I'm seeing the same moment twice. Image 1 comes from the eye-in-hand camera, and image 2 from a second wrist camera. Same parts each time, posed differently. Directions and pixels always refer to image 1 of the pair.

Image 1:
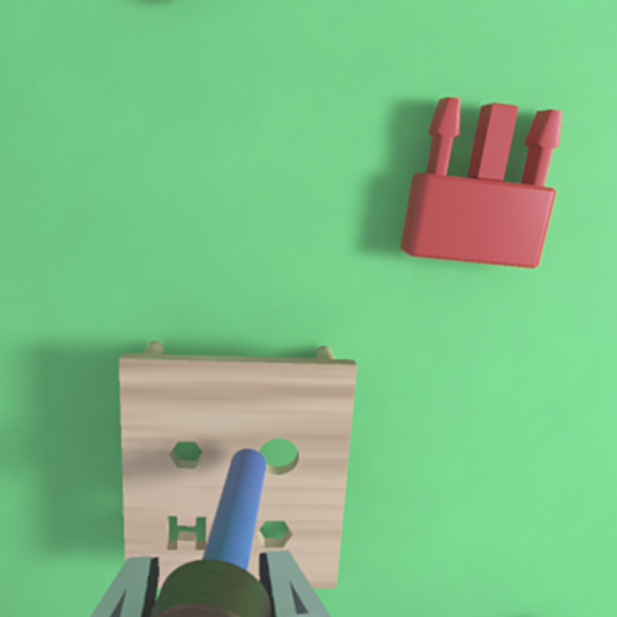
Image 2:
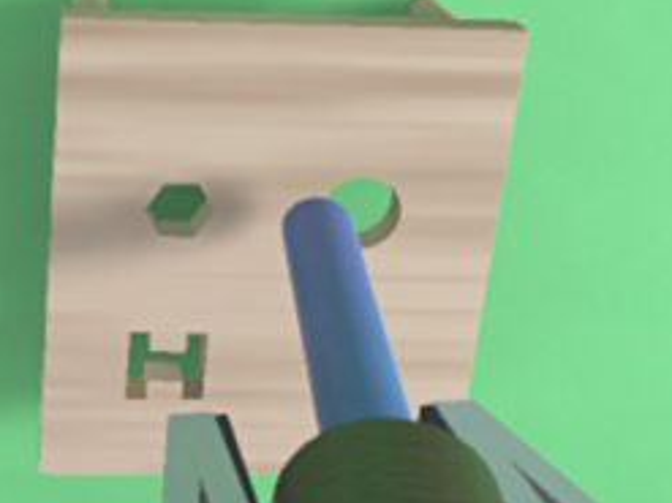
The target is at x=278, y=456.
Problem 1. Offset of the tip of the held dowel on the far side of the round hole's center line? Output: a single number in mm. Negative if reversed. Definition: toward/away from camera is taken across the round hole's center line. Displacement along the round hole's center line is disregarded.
-2.9
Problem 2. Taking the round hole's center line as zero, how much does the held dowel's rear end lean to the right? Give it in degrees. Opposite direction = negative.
-8
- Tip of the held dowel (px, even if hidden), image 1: x=249, y=461
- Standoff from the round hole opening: 6.1 mm

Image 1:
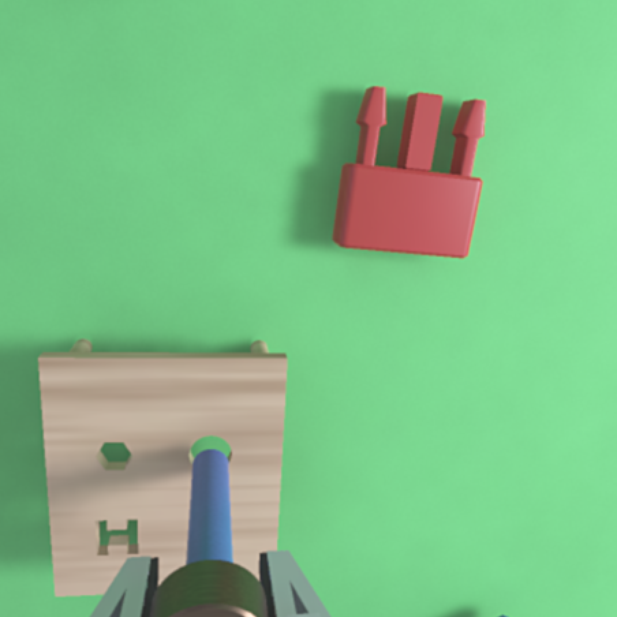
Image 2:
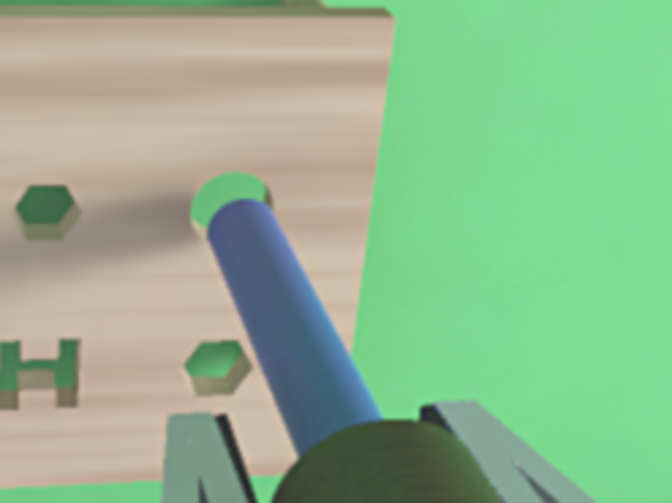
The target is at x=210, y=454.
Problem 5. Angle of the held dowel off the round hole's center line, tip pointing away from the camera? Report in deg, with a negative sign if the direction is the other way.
0
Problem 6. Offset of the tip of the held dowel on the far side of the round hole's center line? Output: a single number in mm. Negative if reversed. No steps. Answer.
0.0
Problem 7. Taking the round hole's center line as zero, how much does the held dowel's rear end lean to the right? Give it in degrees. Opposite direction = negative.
0
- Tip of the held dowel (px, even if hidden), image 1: x=210, y=462
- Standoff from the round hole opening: 3.7 mm

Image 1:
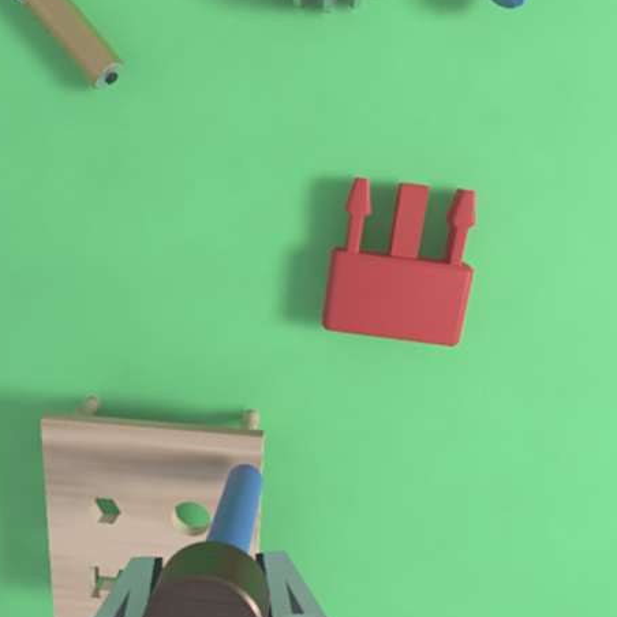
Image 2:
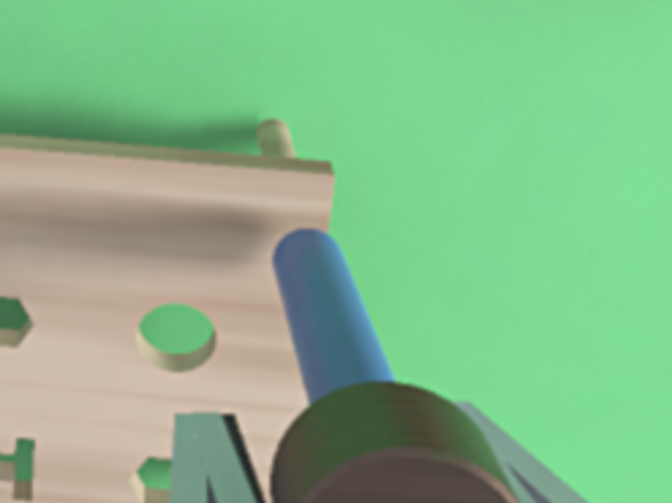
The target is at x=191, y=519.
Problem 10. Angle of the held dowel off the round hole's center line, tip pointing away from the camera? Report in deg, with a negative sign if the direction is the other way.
8
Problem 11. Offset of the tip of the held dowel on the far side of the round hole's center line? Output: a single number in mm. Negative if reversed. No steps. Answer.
-21.2
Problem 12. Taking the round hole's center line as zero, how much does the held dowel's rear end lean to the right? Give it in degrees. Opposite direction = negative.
-2
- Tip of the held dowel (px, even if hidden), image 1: x=246, y=478
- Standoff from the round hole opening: 5.1 mm

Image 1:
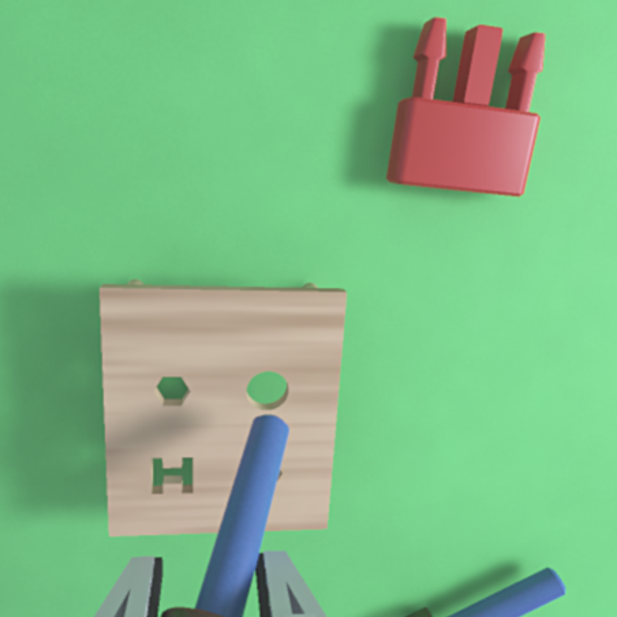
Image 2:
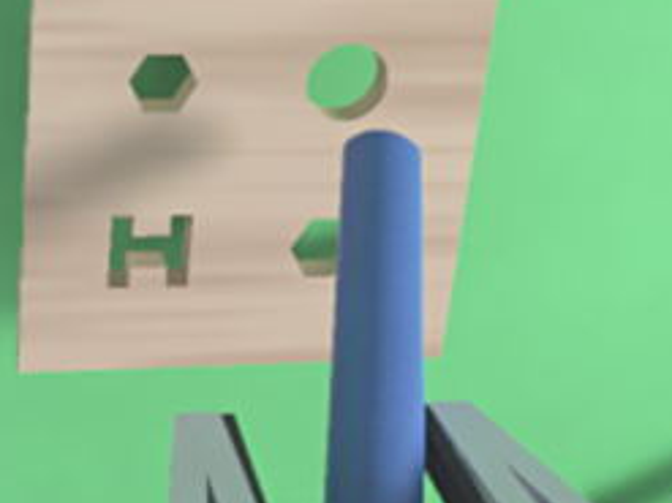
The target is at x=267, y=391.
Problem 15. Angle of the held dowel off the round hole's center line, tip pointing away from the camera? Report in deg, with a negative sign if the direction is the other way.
-25
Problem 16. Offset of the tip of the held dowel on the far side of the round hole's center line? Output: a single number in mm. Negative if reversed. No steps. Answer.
2.4
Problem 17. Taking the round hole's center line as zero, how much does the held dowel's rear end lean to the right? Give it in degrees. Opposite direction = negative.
-24
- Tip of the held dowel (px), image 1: x=272, y=422
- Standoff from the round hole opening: 12.7 mm

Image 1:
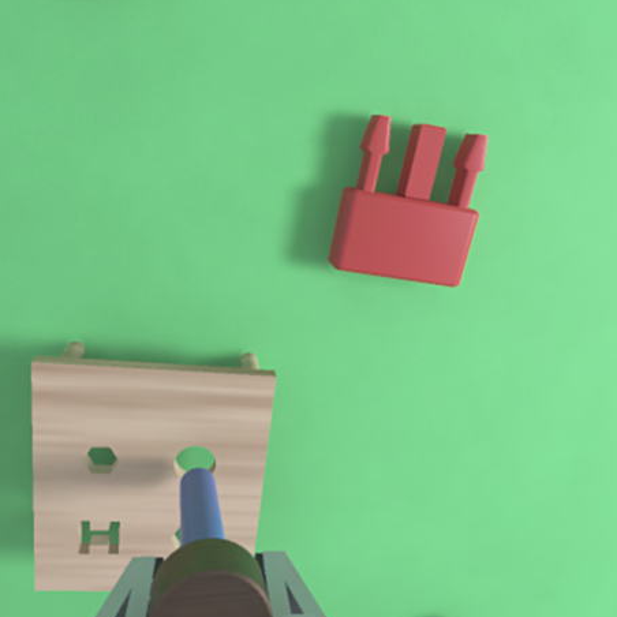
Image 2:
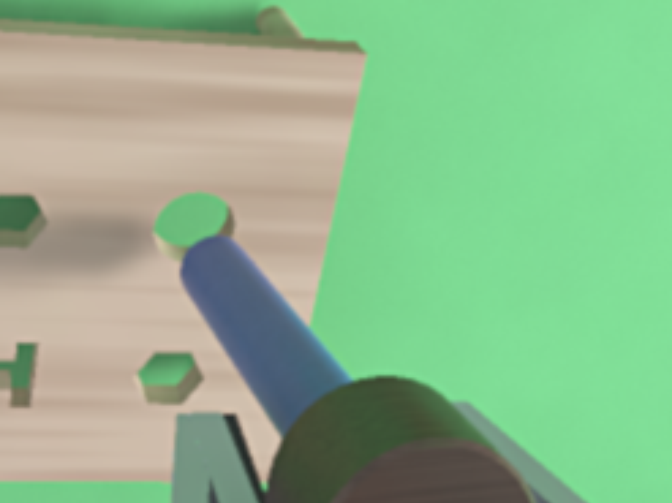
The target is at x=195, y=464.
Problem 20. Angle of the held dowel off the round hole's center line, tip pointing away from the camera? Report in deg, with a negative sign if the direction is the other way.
13
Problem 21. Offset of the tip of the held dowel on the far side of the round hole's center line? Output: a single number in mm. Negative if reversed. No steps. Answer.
1.2
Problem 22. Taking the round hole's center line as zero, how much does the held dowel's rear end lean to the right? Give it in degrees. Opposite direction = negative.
3
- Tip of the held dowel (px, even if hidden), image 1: x=197, y=482
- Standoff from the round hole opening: 6.7 mm
